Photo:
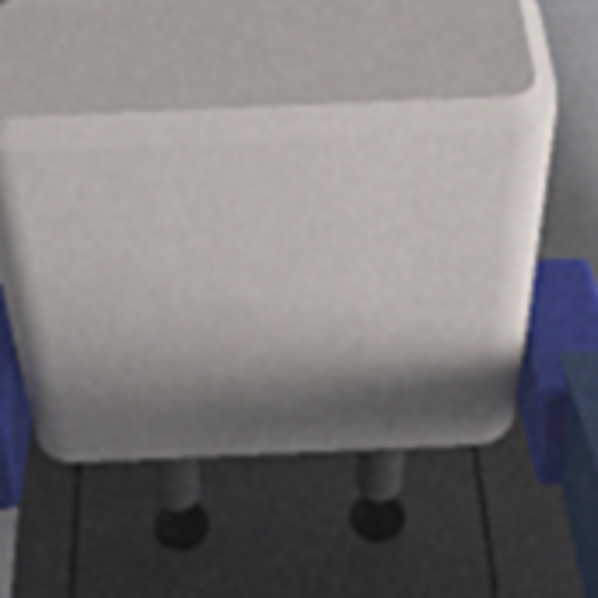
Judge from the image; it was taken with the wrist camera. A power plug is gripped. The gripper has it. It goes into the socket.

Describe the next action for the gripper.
It's lined up and straight, so push it straight in.
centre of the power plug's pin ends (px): (278, 487)
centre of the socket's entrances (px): (279, 520)
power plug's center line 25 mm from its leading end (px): (271, 331)
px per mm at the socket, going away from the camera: 9.5
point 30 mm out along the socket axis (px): (271, 339)
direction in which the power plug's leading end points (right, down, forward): [0.02, 0.73, 0.69]
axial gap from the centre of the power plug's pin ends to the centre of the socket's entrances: 6.2 mm
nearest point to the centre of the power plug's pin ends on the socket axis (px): (278, 487)
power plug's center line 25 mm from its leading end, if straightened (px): (271, 331)
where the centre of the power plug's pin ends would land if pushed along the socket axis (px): (279, 520)
